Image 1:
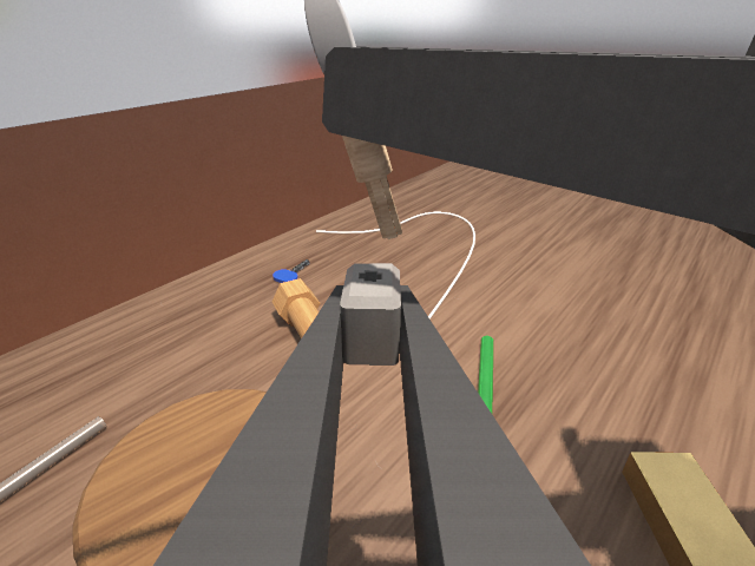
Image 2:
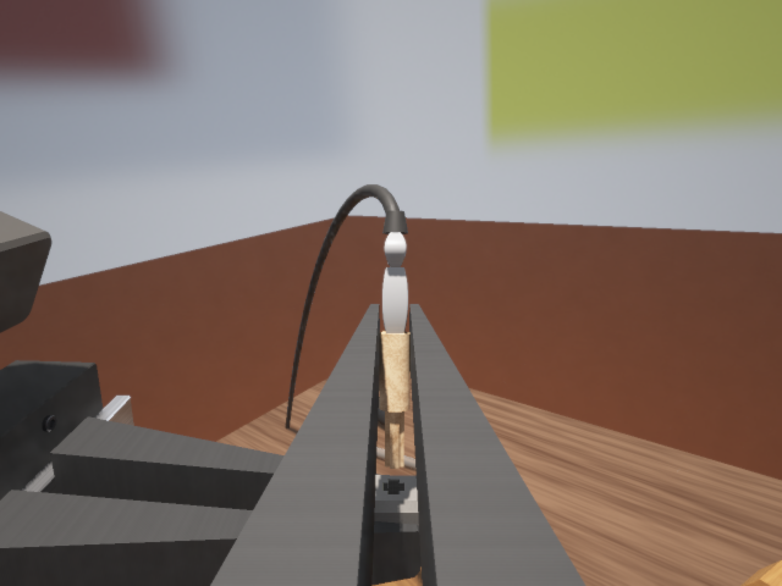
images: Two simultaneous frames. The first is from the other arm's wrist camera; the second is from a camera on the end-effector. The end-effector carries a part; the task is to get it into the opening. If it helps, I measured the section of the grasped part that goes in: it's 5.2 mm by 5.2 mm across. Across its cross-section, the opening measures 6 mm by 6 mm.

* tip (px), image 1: [392, 234]
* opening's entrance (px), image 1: [370, 275]
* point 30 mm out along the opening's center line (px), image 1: [370, 163]
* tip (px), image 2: [394, 465]
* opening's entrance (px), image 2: [393, 486]
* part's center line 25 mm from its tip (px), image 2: [394, 375]
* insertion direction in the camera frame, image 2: [0.01, 0.96, 0.29]
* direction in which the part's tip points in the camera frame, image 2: [0.00, 1.00, 0.00]
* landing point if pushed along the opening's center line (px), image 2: [394, 500]
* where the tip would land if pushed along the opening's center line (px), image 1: [391, 275]
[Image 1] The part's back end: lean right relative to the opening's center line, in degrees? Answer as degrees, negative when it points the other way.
-17
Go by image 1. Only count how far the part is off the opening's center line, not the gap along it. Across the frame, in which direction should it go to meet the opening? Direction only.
left
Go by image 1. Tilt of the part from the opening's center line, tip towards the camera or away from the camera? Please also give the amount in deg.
1° towards
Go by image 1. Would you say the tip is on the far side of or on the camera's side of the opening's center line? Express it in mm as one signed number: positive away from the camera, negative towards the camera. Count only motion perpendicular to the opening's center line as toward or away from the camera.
0.2
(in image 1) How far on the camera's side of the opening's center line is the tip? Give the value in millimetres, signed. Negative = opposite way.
-0.2
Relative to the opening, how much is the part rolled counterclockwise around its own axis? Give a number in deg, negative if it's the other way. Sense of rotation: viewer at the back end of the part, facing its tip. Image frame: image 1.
0
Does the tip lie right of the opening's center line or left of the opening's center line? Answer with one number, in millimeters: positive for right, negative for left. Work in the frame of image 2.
0.3
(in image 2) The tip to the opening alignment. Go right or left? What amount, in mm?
0.3 mm left
